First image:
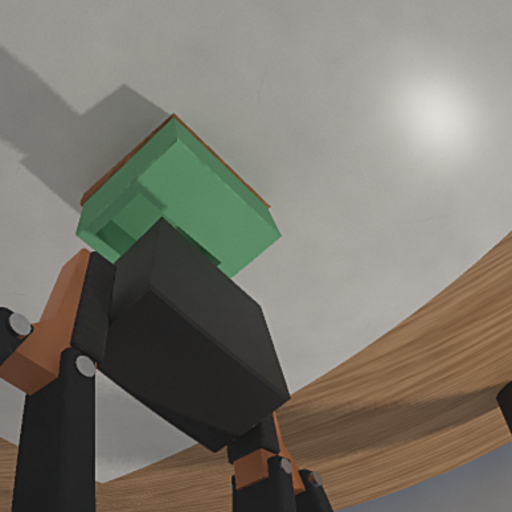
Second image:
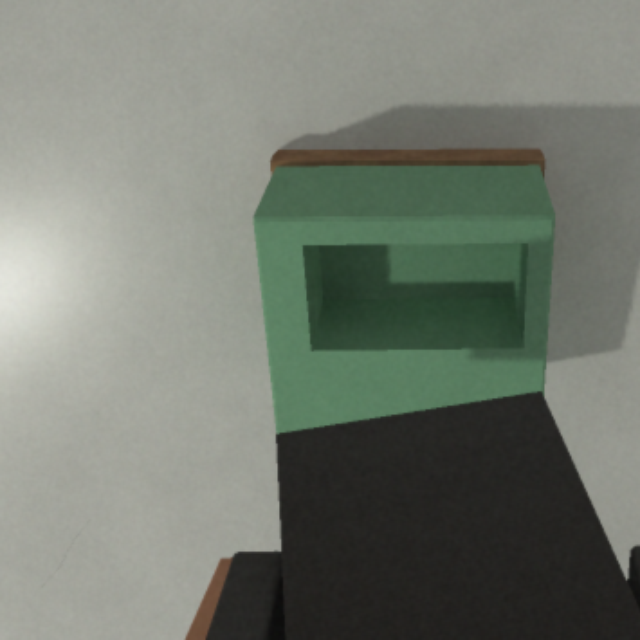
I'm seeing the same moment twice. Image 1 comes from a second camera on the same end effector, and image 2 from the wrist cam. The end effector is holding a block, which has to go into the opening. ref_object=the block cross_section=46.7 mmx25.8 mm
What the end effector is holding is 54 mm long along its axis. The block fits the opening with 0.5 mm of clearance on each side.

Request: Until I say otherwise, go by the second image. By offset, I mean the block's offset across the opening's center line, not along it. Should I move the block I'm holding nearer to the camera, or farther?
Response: I should move it nearer.

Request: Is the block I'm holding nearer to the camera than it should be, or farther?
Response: It's farther than it should be.

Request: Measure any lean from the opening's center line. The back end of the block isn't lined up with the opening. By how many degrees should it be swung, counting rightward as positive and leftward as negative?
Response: -11°

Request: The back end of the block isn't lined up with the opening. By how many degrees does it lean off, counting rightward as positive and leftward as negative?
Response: +11°
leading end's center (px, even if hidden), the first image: [185, 287]
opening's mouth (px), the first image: [159, 249]
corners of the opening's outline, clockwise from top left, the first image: [94, 234], [139, 192], [221, 262], [176, 299]
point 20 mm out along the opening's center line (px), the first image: [160, 277]
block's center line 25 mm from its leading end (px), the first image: [185, 323]
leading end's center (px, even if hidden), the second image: [414, 460]
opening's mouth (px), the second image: [416, 298]
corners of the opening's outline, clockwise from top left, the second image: [302, 245], [528, 243], [523, 348], [311, 351]
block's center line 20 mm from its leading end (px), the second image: [435, 554]
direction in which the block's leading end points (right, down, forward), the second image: [-0.23, -0.50, 0.84]
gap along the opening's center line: 3.8 cm
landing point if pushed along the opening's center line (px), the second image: [417, 342]
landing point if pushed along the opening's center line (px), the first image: [179, 232]
